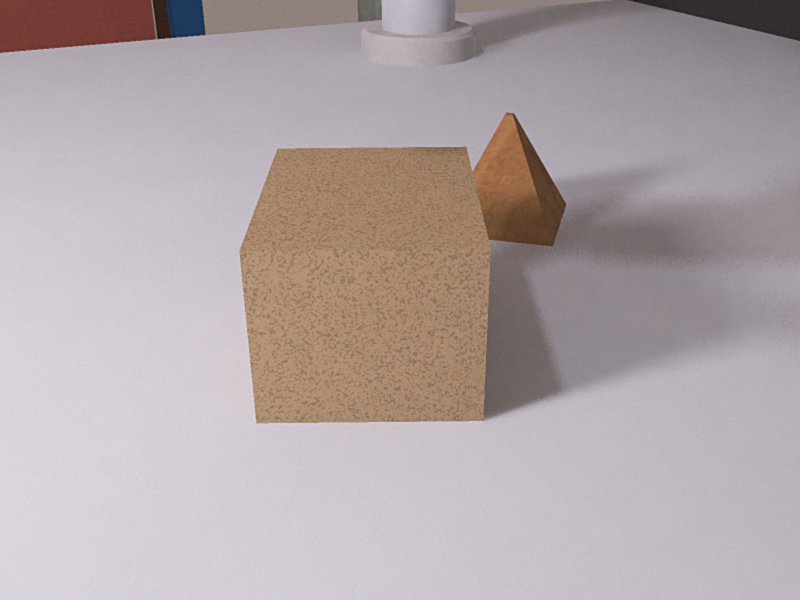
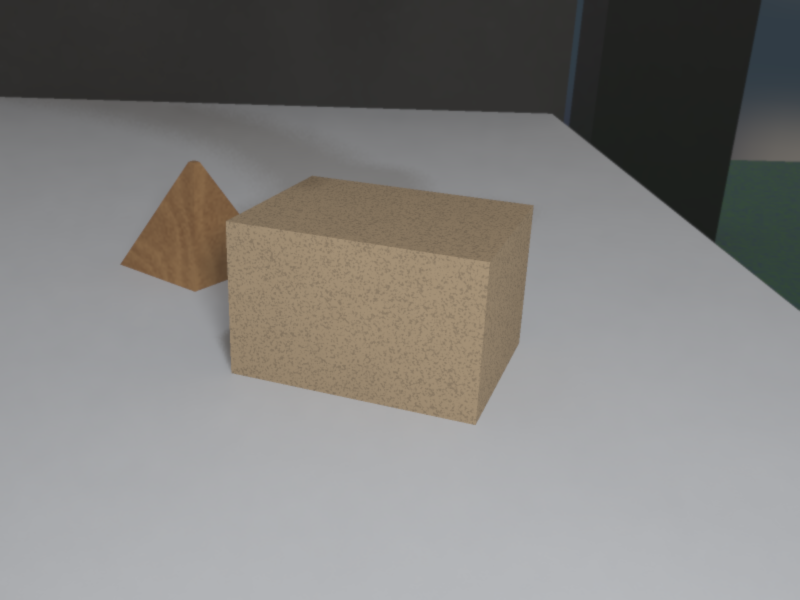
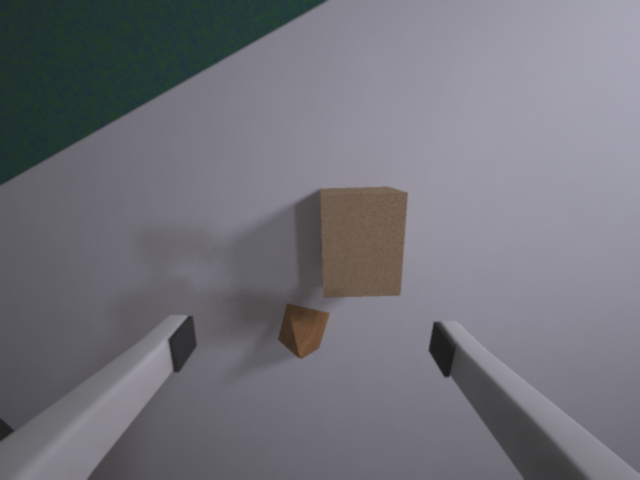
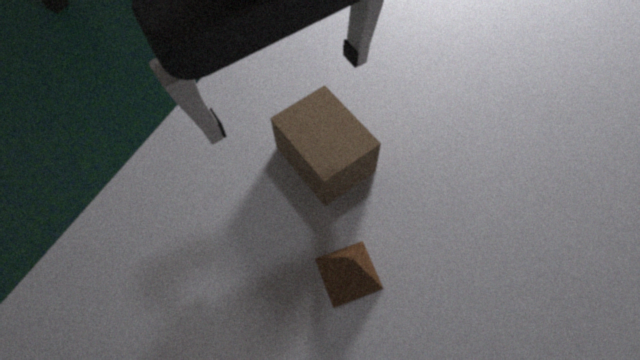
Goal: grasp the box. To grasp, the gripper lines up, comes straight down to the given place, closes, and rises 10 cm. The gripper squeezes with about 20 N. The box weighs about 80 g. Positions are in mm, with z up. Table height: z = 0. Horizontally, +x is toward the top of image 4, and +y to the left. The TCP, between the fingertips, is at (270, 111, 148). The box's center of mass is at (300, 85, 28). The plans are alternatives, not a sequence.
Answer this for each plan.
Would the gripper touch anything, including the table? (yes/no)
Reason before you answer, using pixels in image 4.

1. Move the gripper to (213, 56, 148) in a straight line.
Path of the gripper's tip: (287, 94) to (365, 160)
Height above the table: 148 mm to 148 mm
Nothing is in the way.
Answer: no

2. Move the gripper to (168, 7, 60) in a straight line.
Path of the gripper's tip: (287, 94) to (423, 263)
Height above the table: 148 mm to 60 mm
Nothing is in the way.
Answer: no

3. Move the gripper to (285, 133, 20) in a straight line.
Path of the gripper's tip: (287, 94) to (277, 163)
Height above the table: 148 mm to 20 mm
After 95 mm, a finger hits the box at (324, 115).
Answer: yes

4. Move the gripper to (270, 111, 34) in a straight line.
Path of the gripper's tip: (287, 94) to (298, 169)
Height above the table: 148 mm to 34 mm
After 94 mm, a finger hits the box at (341, 124).
Answer: yes

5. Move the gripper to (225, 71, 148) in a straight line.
Path of the gripper's tip: (287, 94) to (343, 145)
Height above the table: 148 mm to 148 mm
Nothing is in the way.
Answer: no
